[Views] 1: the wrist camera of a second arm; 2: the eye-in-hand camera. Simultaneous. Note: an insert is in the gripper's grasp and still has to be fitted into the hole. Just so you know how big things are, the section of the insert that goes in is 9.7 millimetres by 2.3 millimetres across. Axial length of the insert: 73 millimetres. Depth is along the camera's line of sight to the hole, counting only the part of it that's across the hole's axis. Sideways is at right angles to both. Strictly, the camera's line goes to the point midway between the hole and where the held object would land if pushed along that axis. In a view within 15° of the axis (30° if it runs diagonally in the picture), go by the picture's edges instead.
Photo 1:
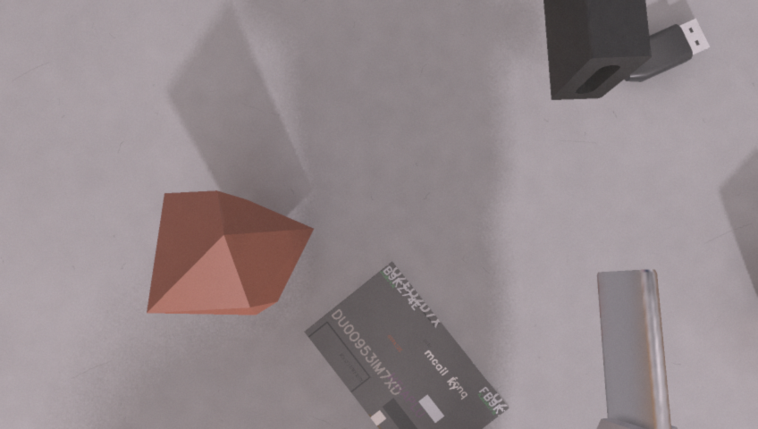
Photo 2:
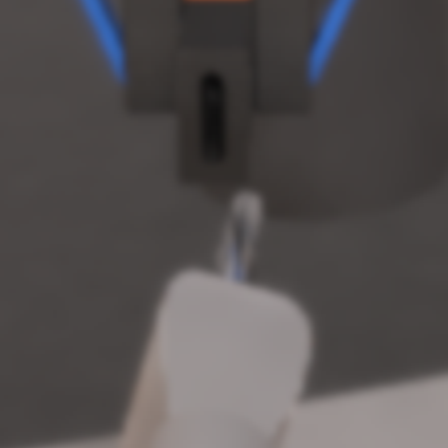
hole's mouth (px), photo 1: (596, 80)
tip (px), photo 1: (624, 270)
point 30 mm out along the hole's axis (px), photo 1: (616, 310)
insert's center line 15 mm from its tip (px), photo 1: (634, 388)
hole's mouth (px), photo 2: (212, 118)
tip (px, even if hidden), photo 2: (235, 239)
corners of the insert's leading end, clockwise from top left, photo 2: (238, 191), (261, 198), (233, 286), (210, 279)
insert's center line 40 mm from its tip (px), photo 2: (210, 425)
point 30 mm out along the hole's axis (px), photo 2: (200, 226)
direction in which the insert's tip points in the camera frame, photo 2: [0.02, -0.38, 0.93]
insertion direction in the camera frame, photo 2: [0.00, -0.41, 0.91]
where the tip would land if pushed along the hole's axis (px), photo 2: (241, 147)
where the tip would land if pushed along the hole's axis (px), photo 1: (608, 88)

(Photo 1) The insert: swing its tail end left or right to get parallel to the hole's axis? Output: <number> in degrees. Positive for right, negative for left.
0.4

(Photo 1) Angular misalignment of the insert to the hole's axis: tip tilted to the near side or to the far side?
far side

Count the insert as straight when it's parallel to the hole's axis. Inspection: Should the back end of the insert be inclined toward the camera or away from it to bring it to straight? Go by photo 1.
The back end should be inclined 2.1° away from the camera.

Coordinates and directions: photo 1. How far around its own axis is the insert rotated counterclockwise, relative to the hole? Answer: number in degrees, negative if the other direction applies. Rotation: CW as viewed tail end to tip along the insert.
-16.8

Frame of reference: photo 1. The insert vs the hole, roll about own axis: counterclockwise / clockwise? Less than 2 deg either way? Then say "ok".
clockwise

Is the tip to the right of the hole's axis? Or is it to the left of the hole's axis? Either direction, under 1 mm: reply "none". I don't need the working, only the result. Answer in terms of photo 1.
right

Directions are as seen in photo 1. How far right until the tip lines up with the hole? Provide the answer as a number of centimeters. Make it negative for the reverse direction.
-0.14

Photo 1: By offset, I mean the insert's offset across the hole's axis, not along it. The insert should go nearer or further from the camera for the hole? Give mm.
Nearer, 4.1 mm.

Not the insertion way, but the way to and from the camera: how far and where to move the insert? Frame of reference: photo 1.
4.1 mm closer to the camera

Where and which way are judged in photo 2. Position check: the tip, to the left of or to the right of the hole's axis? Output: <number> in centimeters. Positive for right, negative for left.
0.33

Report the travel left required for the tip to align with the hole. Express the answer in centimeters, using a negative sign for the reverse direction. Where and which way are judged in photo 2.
0.33

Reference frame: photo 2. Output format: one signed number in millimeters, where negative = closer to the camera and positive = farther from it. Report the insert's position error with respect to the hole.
2.9

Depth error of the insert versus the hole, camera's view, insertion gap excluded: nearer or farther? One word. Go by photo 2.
farther
